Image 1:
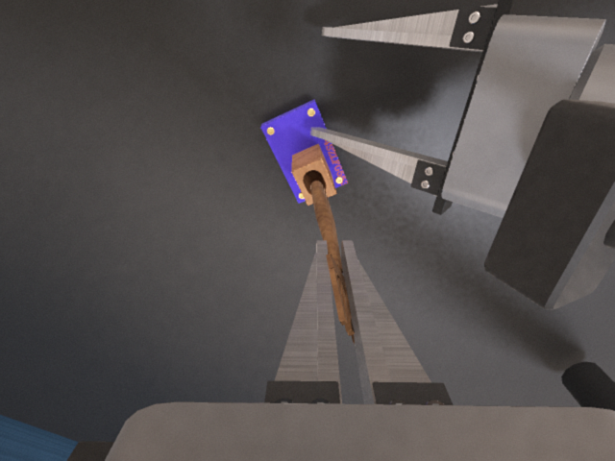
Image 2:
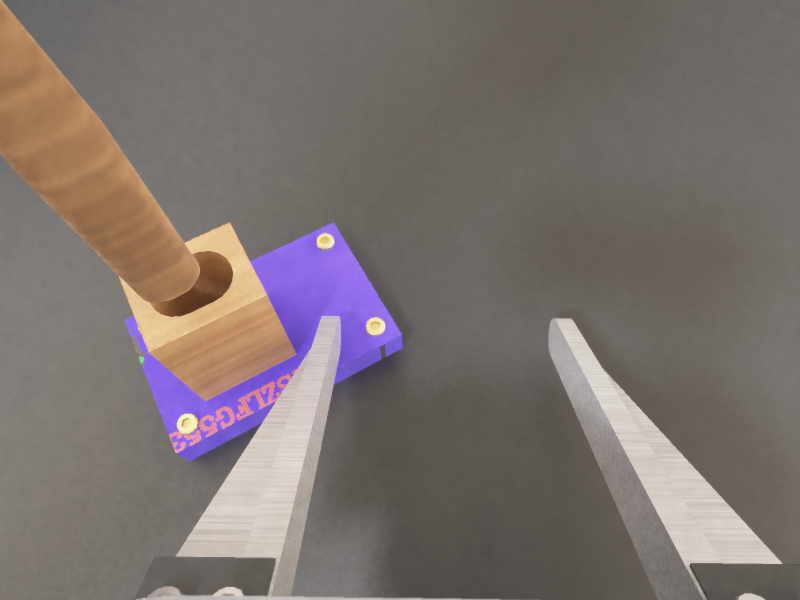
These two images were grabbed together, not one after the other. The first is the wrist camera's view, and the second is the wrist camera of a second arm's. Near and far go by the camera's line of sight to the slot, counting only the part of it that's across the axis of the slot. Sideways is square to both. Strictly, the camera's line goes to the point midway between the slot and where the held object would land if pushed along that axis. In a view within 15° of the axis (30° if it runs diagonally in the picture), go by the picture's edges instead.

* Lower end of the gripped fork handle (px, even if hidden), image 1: [317, 187]
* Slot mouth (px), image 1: [314, 183]
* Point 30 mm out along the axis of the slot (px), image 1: [317, 201]
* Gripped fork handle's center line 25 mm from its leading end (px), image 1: [321, 203]
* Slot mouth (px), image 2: [190, 283]
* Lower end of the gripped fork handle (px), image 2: [175, 286]
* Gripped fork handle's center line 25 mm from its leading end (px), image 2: [125, 225]
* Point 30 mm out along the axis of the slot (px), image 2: [132, 203]
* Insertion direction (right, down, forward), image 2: [0.01, 0.43, 0.90]
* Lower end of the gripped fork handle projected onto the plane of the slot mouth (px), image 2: [179, 291]
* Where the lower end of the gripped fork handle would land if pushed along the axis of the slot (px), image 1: [317, 186]
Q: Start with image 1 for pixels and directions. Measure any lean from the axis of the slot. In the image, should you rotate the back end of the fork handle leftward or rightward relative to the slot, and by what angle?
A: Leftward, 2°
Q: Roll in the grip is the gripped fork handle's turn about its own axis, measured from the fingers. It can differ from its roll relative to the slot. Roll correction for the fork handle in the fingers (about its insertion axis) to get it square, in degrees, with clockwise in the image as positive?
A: 28°
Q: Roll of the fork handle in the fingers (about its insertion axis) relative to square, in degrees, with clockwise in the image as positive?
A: -28°
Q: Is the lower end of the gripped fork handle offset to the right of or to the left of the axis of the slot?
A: Right
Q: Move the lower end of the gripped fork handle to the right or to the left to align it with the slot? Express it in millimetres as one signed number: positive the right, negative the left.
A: -1.6
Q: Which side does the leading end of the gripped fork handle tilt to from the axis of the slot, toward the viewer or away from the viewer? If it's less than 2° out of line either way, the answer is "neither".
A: neither
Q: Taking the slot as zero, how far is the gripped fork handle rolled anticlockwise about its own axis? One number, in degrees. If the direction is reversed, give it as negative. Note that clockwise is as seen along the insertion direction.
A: 4
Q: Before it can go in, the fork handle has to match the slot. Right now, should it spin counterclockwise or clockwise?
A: clockwise
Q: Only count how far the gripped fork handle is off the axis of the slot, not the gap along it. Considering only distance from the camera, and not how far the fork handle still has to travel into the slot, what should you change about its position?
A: Move it closer to the camera
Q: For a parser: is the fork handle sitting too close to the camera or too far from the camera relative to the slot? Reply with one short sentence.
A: It is too far from the camera.
